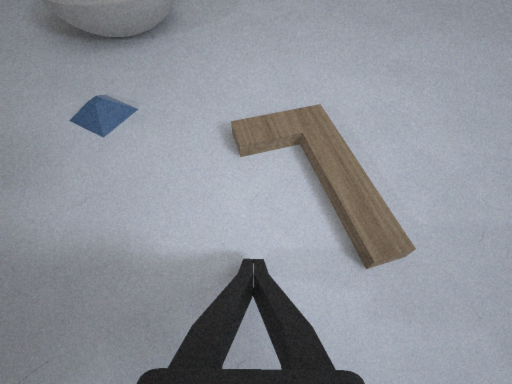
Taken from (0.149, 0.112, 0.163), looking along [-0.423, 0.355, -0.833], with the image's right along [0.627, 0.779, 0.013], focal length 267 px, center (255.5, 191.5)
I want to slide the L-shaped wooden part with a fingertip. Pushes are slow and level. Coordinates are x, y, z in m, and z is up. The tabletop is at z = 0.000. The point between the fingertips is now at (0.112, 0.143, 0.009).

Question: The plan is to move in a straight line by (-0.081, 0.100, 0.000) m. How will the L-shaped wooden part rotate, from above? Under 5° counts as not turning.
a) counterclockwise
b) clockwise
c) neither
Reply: b

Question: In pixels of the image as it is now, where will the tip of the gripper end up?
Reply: (286, 120)

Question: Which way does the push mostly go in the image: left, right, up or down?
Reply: up

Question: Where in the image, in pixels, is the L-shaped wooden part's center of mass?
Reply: (317, 161)

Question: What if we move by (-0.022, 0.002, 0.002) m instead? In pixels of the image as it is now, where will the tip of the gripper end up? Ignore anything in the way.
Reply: (234, 238)

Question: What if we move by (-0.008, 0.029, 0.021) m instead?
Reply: (284, 215)

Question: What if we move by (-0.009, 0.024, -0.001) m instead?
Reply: (274, 235)

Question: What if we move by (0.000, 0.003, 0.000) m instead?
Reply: (257, 266)
